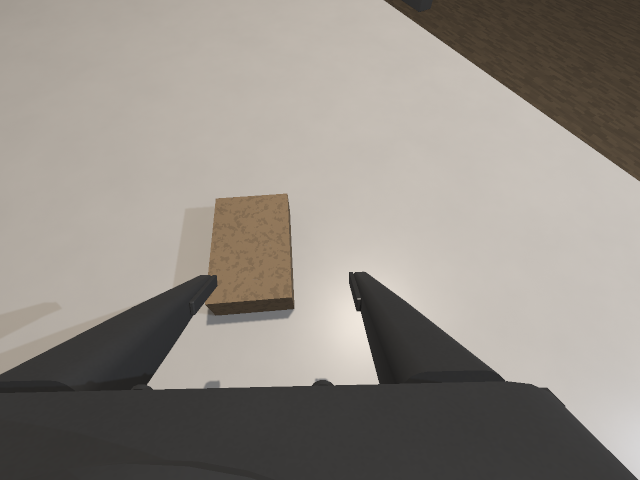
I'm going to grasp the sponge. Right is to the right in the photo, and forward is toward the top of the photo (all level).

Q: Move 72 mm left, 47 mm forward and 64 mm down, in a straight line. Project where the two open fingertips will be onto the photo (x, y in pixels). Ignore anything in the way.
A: (153, 255) and (239, 253)

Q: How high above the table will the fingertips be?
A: 41 mm

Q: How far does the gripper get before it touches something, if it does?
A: All the way
